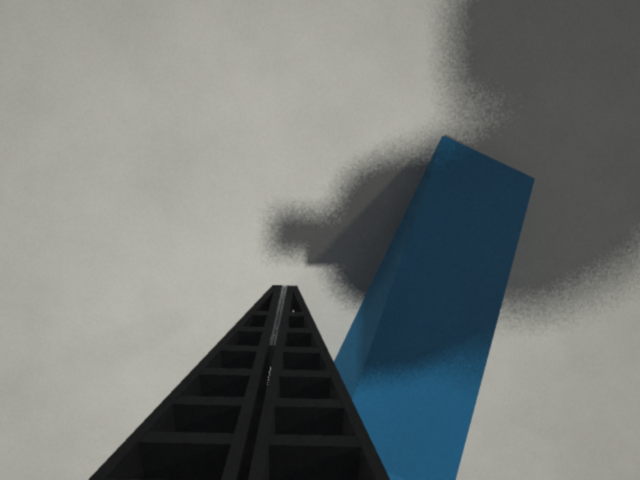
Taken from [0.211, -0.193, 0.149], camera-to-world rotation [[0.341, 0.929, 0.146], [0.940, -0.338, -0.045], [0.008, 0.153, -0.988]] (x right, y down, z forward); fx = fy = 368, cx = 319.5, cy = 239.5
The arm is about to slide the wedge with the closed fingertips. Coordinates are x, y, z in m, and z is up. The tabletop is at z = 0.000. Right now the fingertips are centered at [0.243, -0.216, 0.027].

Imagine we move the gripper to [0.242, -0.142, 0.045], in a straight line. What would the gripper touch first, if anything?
Nothing

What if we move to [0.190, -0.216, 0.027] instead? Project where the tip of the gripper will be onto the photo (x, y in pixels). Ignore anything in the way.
[227, 145]
